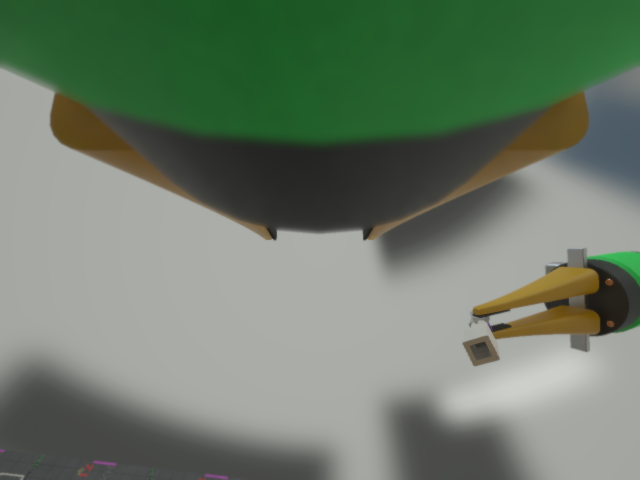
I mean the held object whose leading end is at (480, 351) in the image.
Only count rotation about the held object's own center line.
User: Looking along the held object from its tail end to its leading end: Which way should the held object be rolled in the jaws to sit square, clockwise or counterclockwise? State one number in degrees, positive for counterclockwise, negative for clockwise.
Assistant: 23

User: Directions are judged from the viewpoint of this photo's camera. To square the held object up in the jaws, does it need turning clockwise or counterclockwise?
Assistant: Clockwise

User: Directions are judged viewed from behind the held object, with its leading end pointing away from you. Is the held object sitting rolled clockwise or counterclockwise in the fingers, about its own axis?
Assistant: Clockwise
